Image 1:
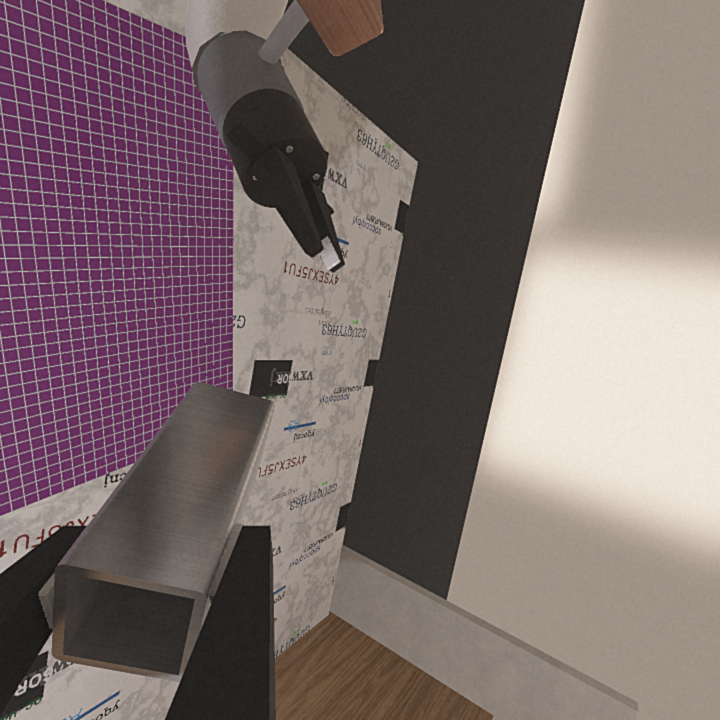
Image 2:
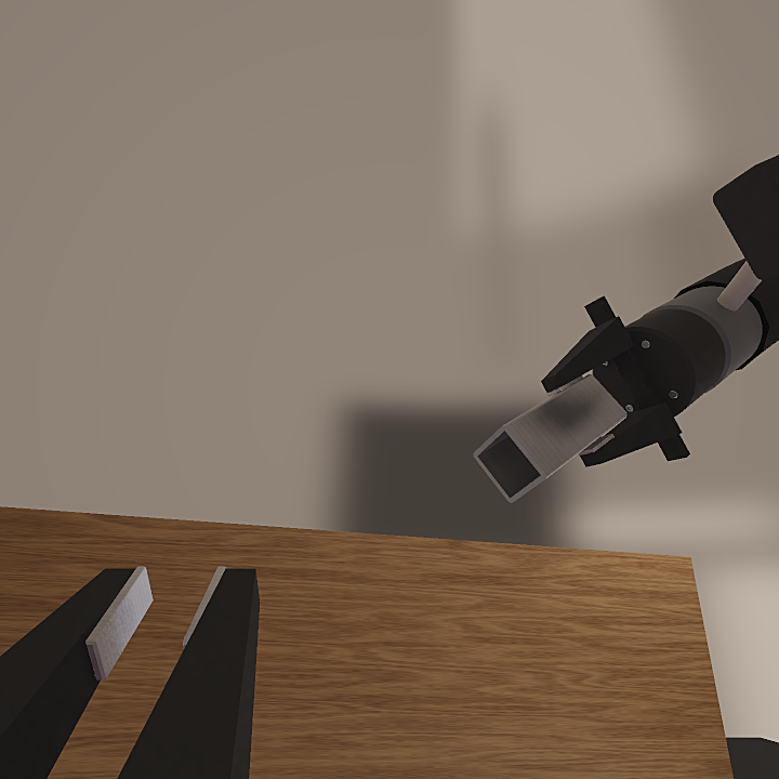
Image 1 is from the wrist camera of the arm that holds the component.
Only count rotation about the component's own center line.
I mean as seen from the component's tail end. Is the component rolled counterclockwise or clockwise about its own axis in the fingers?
clockwise
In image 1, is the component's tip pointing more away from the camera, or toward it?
away
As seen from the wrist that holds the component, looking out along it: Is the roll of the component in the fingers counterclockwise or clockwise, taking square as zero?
clockwise
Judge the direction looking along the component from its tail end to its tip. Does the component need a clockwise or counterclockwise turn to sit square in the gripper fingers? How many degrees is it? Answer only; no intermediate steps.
16° counterclockwise
